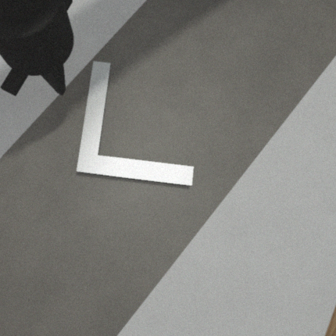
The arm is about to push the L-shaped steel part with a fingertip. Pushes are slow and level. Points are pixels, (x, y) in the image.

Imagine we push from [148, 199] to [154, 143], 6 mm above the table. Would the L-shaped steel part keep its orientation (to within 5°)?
No.
